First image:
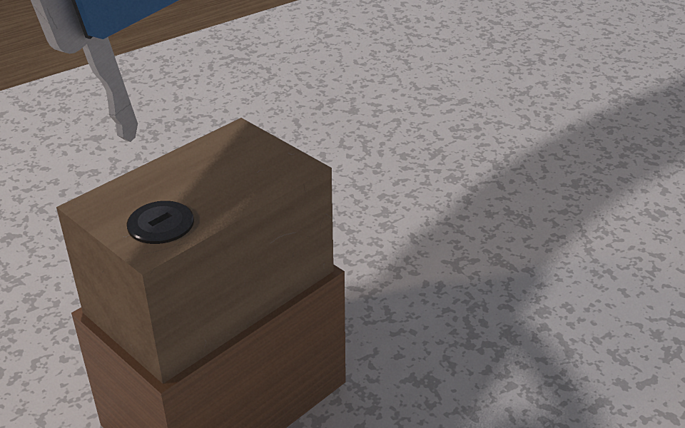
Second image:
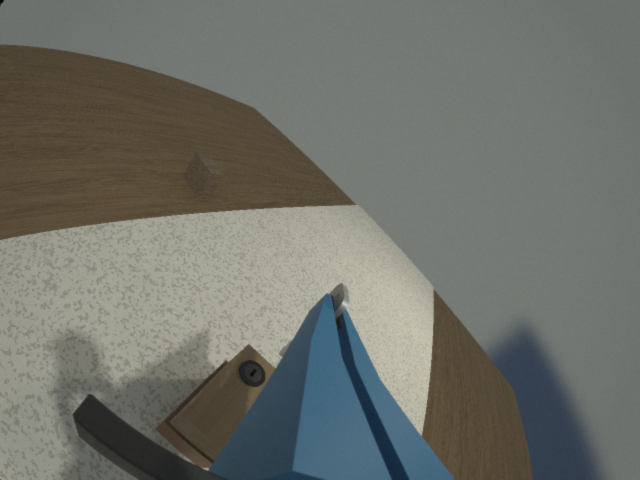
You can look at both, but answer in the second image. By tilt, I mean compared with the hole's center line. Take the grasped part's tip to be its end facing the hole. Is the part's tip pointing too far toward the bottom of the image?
Yes

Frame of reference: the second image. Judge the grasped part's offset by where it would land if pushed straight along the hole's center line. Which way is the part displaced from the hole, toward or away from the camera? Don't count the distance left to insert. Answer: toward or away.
away

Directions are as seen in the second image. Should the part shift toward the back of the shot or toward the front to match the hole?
Toward the front

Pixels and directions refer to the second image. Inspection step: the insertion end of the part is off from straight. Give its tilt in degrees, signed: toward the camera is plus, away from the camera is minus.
9°

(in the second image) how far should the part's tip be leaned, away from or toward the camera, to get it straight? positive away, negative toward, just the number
+9°

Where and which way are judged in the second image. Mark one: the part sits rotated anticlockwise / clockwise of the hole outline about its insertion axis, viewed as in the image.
anticlockwise

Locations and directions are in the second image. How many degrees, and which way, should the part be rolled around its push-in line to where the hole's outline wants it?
14° clockwise.
